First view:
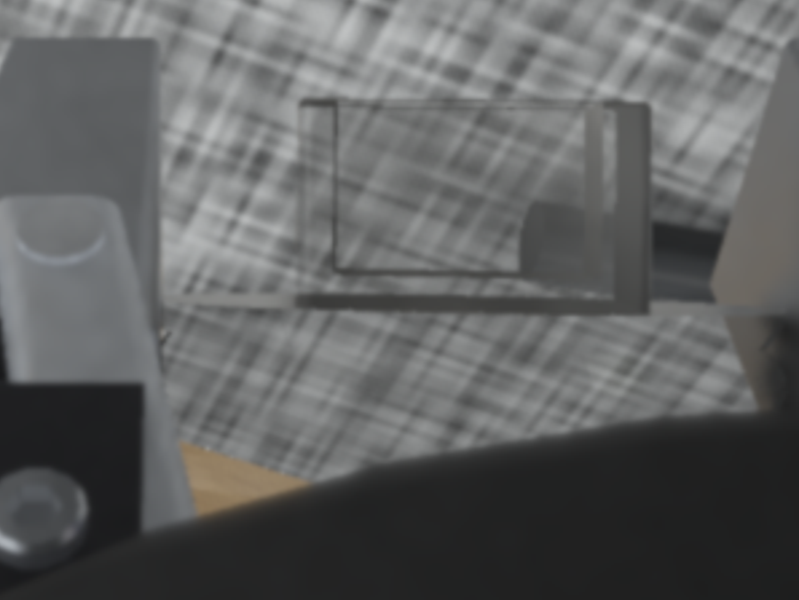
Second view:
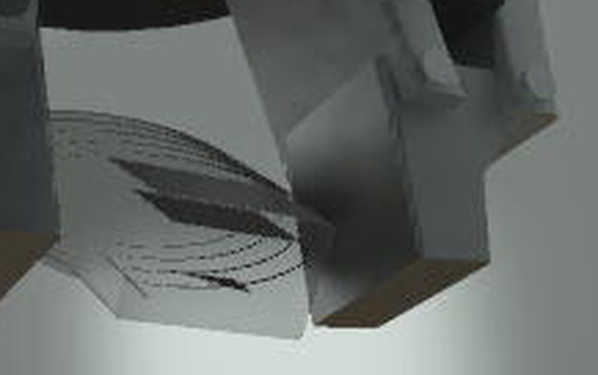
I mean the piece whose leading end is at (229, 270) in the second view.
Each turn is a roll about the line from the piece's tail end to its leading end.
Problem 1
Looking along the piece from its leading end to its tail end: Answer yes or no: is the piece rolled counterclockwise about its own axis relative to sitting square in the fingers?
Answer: No
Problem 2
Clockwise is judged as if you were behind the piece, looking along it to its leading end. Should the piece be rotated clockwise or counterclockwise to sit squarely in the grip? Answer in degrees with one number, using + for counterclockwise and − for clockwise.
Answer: -5
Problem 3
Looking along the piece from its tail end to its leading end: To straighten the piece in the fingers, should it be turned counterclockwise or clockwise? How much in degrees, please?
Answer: Clockwise, 5°
